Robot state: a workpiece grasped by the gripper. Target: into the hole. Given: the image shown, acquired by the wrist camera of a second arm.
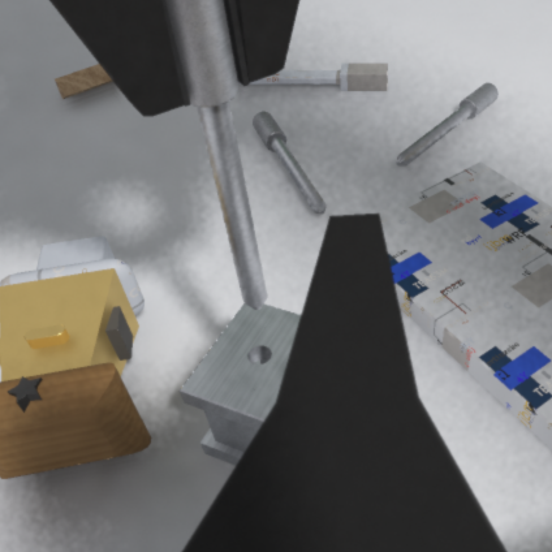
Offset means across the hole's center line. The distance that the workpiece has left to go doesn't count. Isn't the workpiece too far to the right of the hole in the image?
Yes

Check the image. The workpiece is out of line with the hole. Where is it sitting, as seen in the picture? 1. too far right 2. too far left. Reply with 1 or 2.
1
